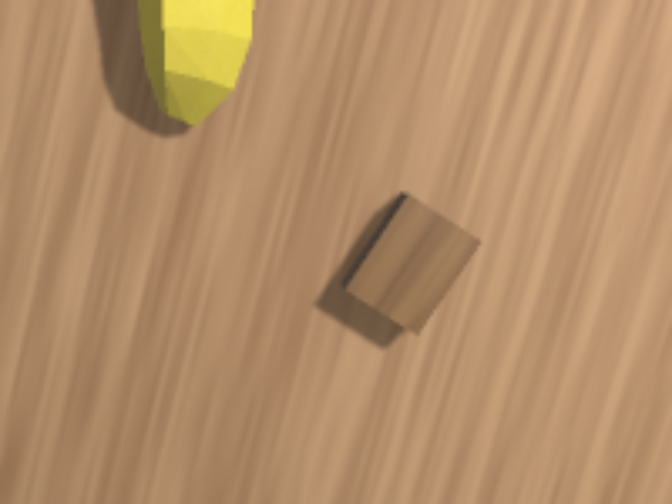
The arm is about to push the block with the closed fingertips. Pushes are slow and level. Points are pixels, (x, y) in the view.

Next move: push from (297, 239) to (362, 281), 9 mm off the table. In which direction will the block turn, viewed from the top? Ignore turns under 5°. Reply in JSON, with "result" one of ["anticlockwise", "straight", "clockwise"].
{"result": "anticlockwise"}
